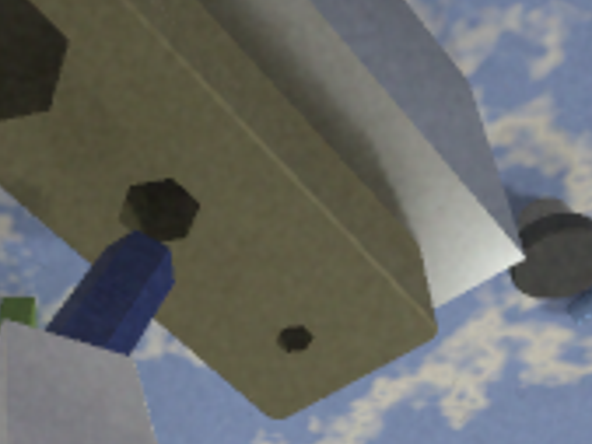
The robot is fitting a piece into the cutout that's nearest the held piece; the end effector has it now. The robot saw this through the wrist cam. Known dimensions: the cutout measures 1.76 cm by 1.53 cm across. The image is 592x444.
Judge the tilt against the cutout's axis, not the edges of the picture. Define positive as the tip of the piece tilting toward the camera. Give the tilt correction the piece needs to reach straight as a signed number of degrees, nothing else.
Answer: 9

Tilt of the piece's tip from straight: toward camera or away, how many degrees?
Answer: Away, 9°

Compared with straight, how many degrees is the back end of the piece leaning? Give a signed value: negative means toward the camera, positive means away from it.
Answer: -9°

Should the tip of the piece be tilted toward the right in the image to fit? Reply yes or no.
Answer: no

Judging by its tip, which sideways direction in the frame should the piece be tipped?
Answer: Left

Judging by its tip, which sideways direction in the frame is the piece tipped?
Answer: Right

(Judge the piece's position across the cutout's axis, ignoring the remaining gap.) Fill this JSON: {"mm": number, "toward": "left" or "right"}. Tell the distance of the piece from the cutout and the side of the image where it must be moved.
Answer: {"mm": 3.1, "toward": "right"}

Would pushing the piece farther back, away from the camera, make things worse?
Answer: Yes

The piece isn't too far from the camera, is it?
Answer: Yes, it is.
